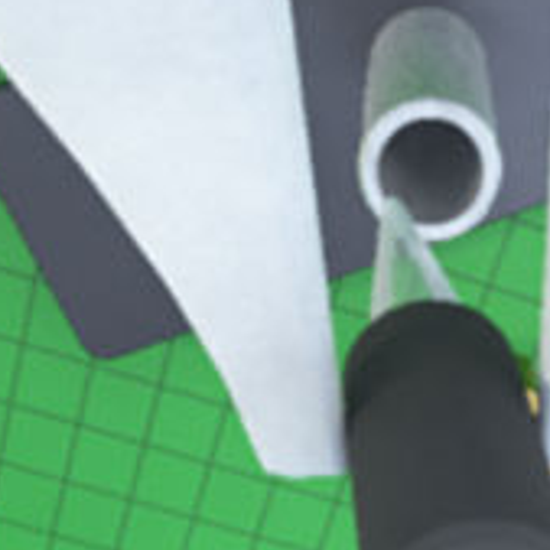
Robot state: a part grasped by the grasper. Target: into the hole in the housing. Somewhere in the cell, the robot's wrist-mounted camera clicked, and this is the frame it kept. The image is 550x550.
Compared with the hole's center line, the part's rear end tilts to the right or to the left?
right

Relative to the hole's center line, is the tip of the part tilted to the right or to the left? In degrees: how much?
left, 5°
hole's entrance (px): (430, 172)
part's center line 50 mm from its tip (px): (438, 420)
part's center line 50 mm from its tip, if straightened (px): (385, 417)
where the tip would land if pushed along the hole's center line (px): (393, 173)
